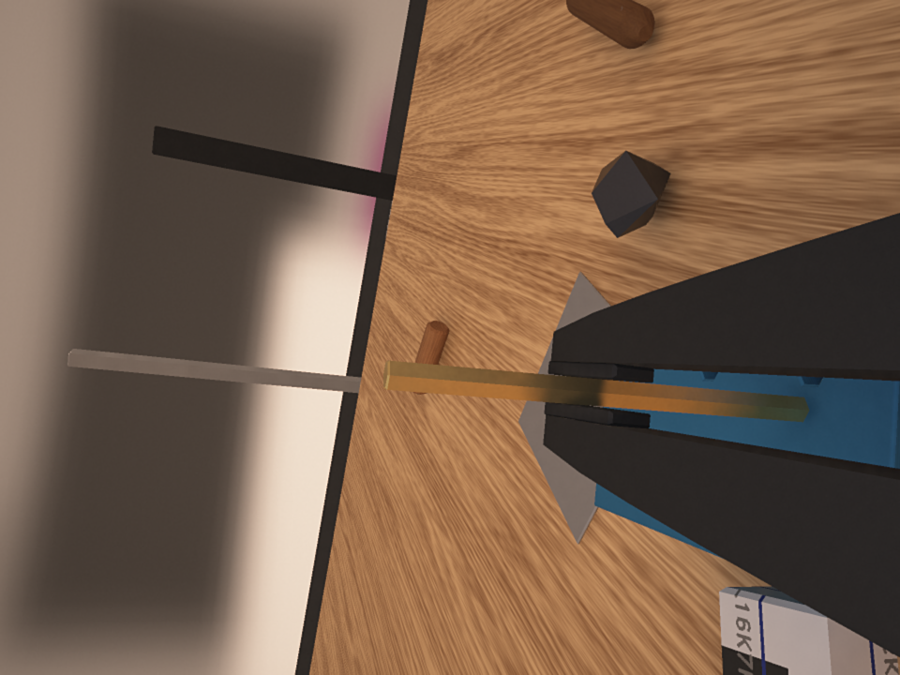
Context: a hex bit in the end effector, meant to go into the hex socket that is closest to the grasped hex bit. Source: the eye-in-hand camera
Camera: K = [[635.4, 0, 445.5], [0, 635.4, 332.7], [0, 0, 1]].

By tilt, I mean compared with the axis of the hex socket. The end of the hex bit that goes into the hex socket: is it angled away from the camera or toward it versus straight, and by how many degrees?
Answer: Toward the camera, 5°
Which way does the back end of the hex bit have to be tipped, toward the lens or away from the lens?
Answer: Toward the lens
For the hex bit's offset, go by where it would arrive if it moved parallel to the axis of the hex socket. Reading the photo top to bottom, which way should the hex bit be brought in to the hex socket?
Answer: Toward the top
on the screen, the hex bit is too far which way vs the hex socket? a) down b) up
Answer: a
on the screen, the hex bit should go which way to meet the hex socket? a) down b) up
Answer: b
